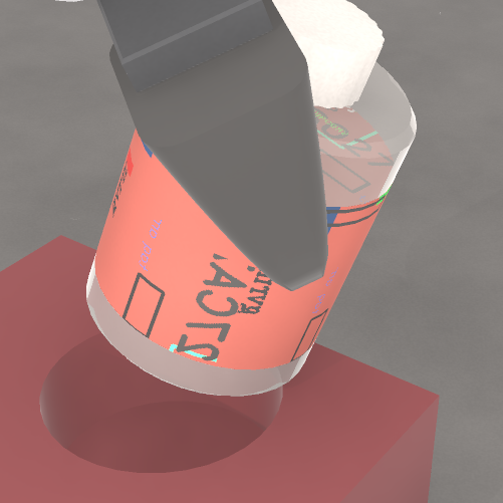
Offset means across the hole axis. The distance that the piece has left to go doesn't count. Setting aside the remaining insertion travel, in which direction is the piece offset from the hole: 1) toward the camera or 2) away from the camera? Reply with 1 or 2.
2

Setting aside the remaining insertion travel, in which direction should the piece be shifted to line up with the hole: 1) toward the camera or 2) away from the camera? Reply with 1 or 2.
1

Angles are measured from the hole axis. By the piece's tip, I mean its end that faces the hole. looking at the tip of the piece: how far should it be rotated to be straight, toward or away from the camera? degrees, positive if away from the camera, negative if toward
-4°

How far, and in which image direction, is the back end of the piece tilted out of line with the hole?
19° to the right

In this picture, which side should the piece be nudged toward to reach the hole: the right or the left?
It should be nudged toward the left.

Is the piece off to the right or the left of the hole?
It's off to the right.

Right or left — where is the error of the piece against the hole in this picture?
Right
